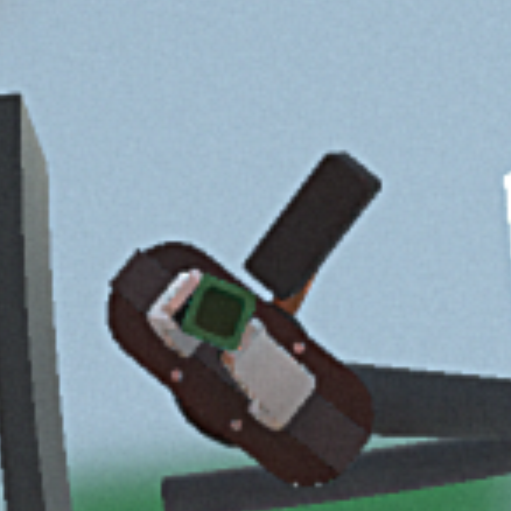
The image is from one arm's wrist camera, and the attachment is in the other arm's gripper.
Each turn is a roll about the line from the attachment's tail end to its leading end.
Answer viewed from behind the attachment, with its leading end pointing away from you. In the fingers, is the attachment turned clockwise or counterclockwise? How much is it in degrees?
Clockwise, 18 deg
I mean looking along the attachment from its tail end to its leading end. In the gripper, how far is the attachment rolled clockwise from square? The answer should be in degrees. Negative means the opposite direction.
18
